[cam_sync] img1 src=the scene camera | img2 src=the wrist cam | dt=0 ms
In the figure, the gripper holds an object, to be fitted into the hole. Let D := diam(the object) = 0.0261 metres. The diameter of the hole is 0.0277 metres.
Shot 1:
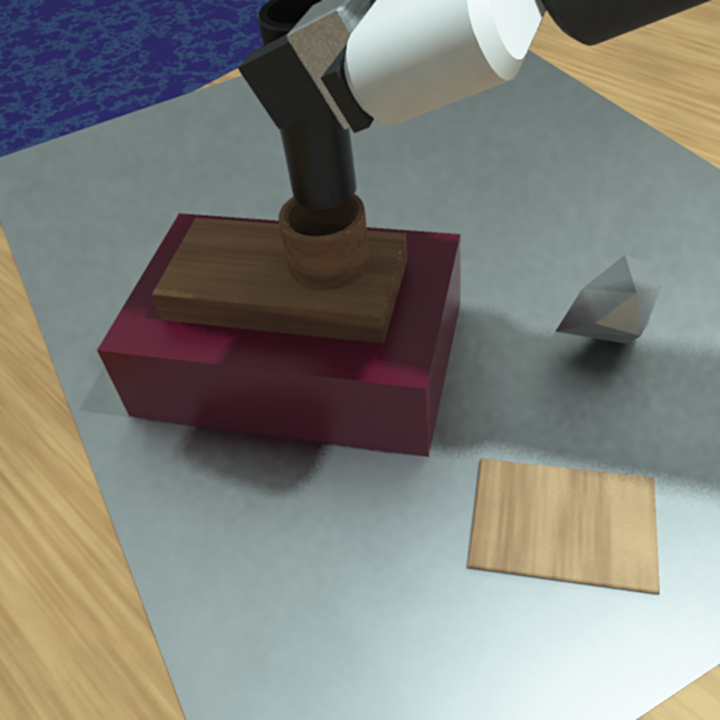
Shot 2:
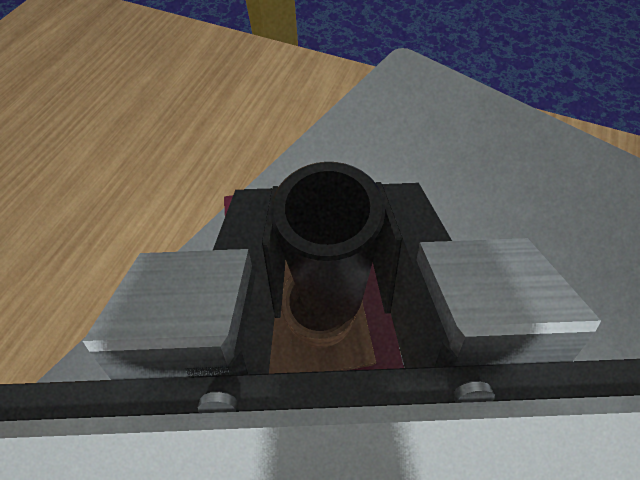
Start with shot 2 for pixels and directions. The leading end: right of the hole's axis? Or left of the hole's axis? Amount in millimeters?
5.3 mm right

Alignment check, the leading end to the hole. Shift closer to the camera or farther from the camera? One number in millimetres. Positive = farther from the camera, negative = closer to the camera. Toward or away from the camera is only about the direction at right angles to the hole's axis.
0.0

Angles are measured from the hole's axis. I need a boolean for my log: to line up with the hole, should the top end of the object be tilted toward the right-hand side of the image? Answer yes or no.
yes

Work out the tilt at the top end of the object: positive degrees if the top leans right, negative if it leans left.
-2°

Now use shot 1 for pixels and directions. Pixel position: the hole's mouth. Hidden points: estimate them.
(321, 212)

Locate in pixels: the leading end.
(324, 188)

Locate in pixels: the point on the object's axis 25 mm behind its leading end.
(315, 135)

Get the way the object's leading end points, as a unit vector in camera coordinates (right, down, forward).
[0.10, 0.64, 0.76]

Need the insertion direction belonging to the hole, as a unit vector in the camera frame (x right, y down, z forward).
[0.09, 0.67, 0.74]

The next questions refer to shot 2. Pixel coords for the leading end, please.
(331, 294)

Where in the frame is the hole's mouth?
(319, 299)

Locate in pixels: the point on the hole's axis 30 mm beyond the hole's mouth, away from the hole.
(318, 277)

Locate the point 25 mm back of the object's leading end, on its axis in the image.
(330, 275)

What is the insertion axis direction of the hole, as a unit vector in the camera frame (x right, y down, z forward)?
[0.01, 0.43, 0.90]

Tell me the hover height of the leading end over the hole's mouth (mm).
7.9

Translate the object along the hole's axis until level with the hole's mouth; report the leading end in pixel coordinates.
(331, 299)

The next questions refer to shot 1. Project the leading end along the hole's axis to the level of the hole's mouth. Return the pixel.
(326, 204)

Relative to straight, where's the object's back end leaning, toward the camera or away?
It's leaning toward the camera.

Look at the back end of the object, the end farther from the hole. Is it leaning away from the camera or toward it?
Toward it
